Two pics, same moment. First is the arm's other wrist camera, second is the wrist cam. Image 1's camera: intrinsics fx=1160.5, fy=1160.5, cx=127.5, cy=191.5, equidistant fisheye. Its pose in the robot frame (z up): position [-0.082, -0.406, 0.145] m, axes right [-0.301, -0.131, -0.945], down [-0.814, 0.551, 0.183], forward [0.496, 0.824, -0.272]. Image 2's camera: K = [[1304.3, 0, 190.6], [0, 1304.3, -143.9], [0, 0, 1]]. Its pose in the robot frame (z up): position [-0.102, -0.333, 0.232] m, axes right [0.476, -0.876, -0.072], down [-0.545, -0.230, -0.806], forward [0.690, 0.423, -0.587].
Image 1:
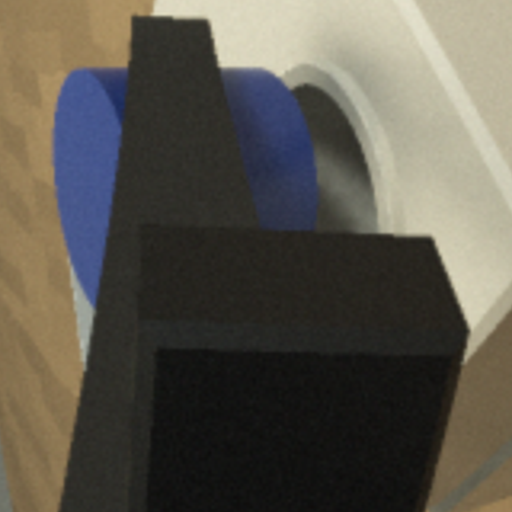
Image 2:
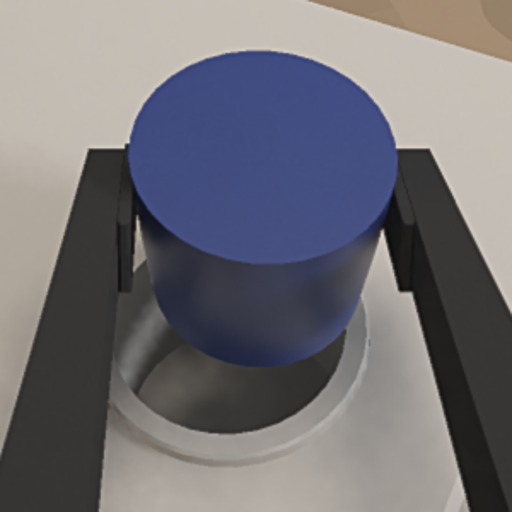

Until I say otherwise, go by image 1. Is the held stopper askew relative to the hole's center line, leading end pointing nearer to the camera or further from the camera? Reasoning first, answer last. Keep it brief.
Leading end at [266, 170]
20 mm back along its center line: [130, 189]
If it were straight, that would be at [128, 197]
The difference has a component of 2.8 px nearer to the camera
At about 2.09 px/mm, that's 2.8 / 2.09 = 1.3 mm
Its rear end leans asin(1.3 / 20) = 4° that way, so its leading end points further from the camera
Answer: Further

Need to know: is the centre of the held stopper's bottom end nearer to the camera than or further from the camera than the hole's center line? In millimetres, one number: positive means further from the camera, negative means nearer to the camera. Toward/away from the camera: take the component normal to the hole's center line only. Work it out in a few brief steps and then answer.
Image 1: leading end at [266, 170], hole at [321, 197]
Image 2: leading end at [256, 270], hole at [228, 323]
Let g be the gap along the axis, d the offset away from image 1's camera, and s the offset downward in image 1
s ≈ -5.2 mm
In image 1 it looks 6.6 mm out along the axis: 0.91 g + 0.42 d + 0.01 s = 6.6
In image 2 it looks 4.5 mm across the axis (right is positive): -0.48 d - 0.88 s = 4.5
Solving: g = 7.2 mm, d = 0.2 mm
Answer: 0.2

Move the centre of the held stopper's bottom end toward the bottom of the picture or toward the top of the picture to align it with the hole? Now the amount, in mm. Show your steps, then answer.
Leading end at [266, 170], hole at [321, 197]
Gap along the axis ≈ 7.2 mm
Pushed straight in, it lands at [312, 161]
Its miss has a component of 37.5 px toward the top of the picture
Scale that way ≈ 7.17 px/mm
Offset = 37.5 / 7.17 = 5.2 mm
Answer: Down, 5.2 mm
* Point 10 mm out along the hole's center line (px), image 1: [256, 211]
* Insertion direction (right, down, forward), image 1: [0.94, -0.18, 0.27]
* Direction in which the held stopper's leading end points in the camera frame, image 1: [0.93, -0.14, 0.34]
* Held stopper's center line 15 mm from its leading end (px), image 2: [259, 201]
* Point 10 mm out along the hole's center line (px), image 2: [223, 278]
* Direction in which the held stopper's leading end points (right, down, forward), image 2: [0.00, 0.79, 0.62]
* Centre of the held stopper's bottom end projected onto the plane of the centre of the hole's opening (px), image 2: [258, 302]

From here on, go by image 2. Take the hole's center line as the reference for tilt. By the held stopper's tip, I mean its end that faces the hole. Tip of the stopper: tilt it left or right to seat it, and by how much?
Right by 4°

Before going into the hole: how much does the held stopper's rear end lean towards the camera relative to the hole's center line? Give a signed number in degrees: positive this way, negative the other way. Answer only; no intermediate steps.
2

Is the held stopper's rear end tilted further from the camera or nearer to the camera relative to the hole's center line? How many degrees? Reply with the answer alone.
Nearer, 2°
